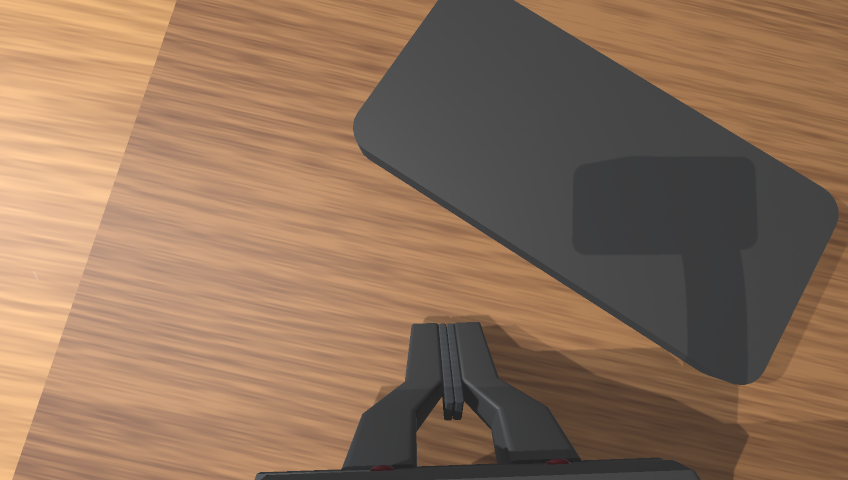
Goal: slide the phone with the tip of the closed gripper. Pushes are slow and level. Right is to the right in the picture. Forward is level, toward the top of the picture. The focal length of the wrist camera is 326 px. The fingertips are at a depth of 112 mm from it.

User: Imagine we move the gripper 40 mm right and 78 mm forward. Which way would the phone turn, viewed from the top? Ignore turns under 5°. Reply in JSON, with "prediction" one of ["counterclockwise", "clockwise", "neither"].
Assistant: {"prediction": "clockwise"}
